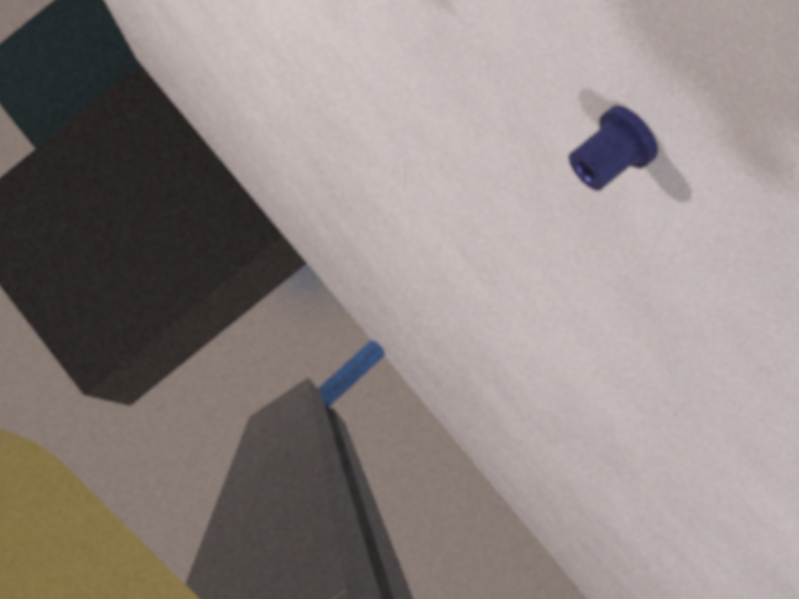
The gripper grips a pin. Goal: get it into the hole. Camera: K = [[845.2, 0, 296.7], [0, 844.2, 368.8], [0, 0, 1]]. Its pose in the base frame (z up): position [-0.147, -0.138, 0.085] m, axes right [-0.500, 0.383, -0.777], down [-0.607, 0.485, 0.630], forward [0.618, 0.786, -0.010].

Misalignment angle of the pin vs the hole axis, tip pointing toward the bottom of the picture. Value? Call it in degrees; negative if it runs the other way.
-3
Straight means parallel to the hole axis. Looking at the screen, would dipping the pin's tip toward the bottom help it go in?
Yes
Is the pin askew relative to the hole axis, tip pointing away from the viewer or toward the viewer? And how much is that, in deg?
away, 7 degrees
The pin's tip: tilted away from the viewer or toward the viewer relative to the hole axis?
away
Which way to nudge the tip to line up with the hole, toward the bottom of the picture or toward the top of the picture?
up
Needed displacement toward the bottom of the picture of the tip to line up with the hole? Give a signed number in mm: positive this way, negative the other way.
-1.2
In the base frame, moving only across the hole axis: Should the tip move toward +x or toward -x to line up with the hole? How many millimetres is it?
+x, 1.9 mm
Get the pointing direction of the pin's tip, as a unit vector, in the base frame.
[0.12, 0.07, -0.99]
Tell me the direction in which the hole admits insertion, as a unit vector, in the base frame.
[0.00, 0.00, -1.00]
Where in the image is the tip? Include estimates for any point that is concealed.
(379, 346)
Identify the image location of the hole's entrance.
(585, 171)
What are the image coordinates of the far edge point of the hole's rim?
(581, 174)
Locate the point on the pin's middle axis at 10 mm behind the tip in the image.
(343, 379)
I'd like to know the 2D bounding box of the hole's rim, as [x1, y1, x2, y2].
[577, 162, 593, 180]
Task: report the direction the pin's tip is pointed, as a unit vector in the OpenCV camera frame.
[0.73, -0.67, 0.14]
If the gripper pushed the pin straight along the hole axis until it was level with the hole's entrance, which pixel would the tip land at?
(591, 174)
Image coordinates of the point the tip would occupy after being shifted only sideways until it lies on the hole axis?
(374, 342)
